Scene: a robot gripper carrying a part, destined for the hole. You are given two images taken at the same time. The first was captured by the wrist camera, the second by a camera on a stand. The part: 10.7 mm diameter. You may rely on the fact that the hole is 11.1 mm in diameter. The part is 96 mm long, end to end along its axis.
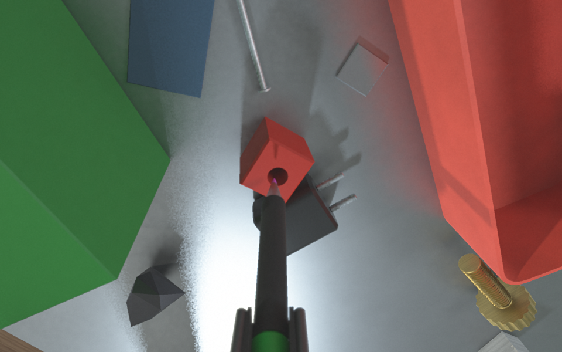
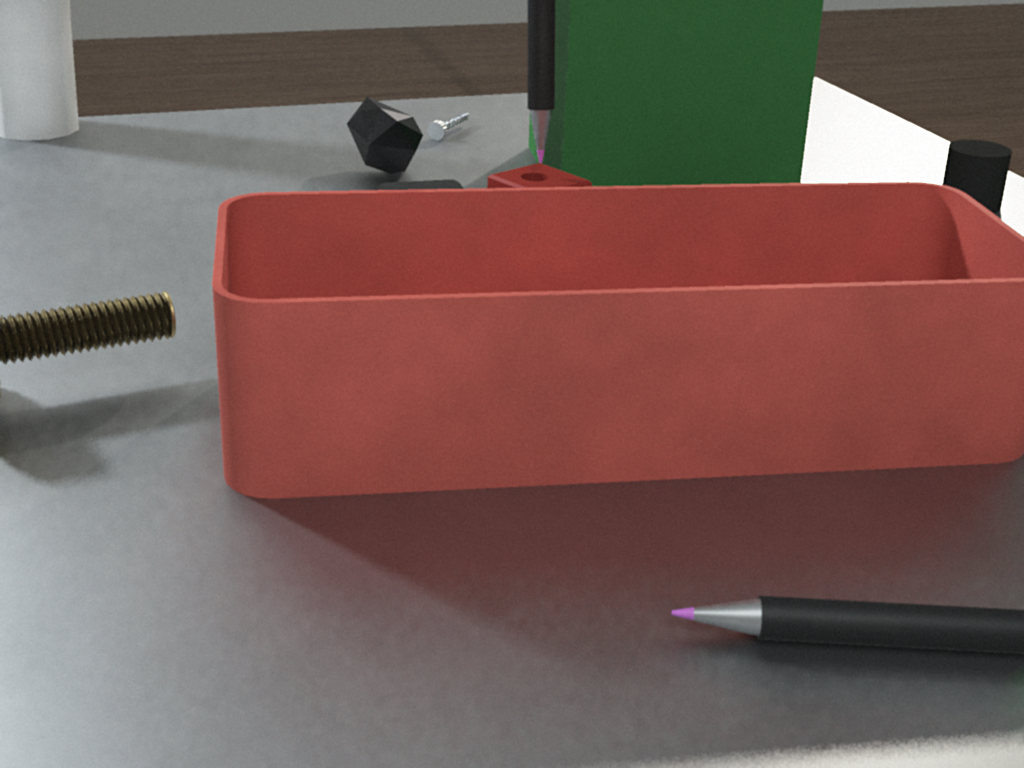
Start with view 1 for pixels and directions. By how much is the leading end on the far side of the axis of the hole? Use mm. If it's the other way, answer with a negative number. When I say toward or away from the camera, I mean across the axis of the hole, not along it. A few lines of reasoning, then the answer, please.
View 1: leading end at [274, 179], hole at [277, 176]
View 2: leading end at [540, 162], hole at [534, 176]
Let g be the gap along the axis, d the offset away from view 1's camera, and s the offset to the right in view 1
s ≈ -2.0 mm
In view 1 it looks 0.9 mm out along the axis: 0.48 g + 0.88 d + 0.01 s = 0.9
In view 2 it looks 5.6 mm out along the axis: 0.95 g + 0.03 d - 0.3 s = 5.6
Solving: g = 5.3 mm, d = -1.9 mm
So: -1.9

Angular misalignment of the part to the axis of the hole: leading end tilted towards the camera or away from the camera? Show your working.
If it were straight, the part would be seen about 29° from end-on
It's seen about 32° from end-on
Its rear end leans 32 - 29 = 3° away from the camera, so its leading end points towards the camera
So: towards

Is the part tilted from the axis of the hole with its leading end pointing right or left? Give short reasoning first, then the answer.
Leading end at [274, 179]
50 mm back along its center line: [272, 249]
If it were straight, that would be at [285, 242]
The difference has a component of 14.2 px left
At about 2.66 px/mm, that's 14.2 / 2.66 = 5.3 mm
Its rear end leans asin(5.3 / 50) = 6° that way, so its leading end points right
So: right
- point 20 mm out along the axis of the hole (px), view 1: [281, 196]
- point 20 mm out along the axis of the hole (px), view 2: [536, 127]
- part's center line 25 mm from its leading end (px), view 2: [541, 98]
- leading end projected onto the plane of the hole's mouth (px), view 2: [540, 175]
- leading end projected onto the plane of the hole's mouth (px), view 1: [273, 174]

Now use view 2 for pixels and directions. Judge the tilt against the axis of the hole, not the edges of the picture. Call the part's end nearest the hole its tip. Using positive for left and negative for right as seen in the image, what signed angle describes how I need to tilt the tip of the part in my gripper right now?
2°
